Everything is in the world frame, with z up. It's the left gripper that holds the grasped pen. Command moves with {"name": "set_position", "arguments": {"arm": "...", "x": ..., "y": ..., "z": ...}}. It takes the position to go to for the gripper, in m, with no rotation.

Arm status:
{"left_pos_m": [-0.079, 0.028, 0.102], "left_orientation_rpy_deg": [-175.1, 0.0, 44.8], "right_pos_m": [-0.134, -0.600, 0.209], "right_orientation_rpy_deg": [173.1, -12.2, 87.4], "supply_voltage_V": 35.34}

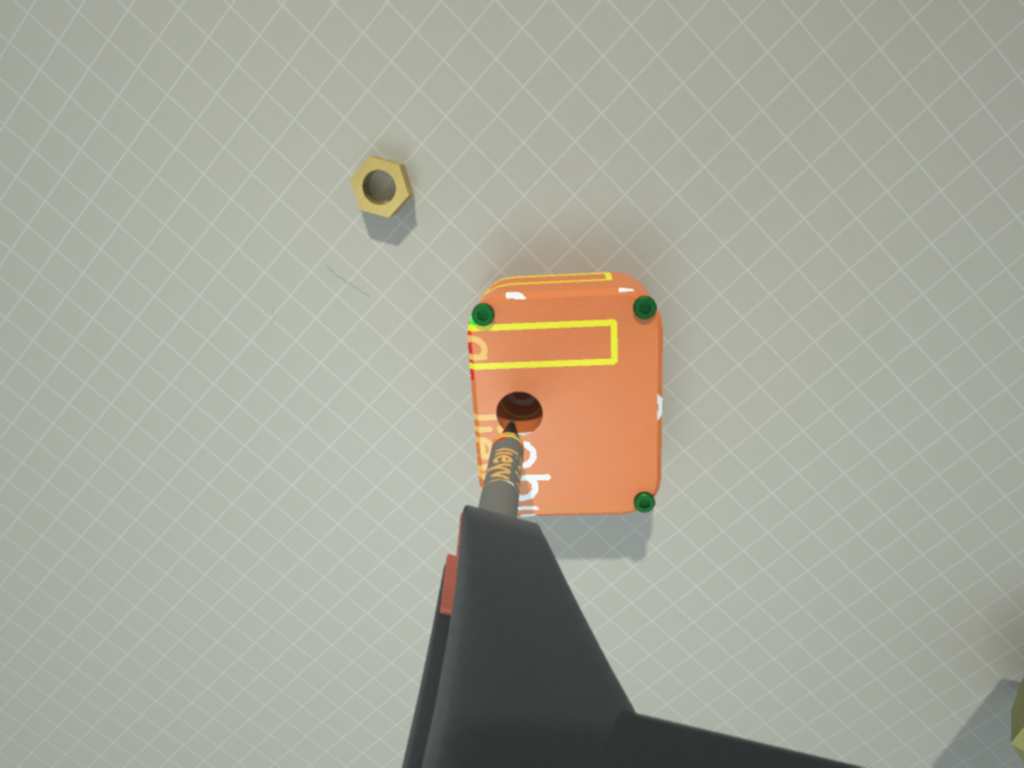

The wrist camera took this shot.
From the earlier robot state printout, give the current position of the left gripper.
[-0.079, 0.028, 0.102]
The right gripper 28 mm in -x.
{"name": "set_position", "arguments": {"arm": "right", "x": -0.162, "y": -0.600, "z": 0.209}}
